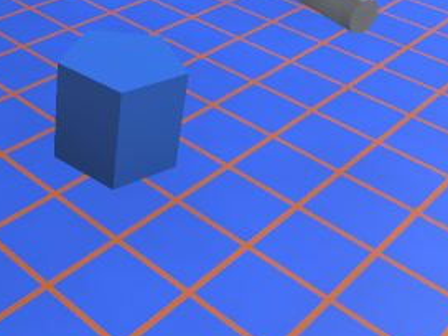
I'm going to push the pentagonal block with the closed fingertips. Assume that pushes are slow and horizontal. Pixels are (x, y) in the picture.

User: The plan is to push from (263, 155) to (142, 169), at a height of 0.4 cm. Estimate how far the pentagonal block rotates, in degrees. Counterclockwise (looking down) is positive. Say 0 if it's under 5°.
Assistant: -27
